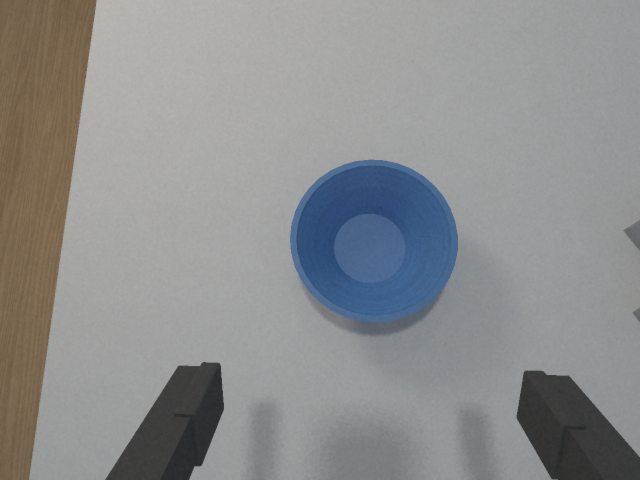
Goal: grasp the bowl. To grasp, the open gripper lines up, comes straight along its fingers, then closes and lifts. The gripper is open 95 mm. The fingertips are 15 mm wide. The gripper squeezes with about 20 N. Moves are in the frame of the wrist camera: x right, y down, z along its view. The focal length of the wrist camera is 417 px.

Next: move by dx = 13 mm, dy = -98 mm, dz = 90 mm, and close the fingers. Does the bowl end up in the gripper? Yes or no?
No

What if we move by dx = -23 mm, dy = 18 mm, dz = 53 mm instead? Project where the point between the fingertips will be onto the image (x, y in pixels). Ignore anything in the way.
[304, 387]

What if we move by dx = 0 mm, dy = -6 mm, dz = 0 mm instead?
[368, 370]
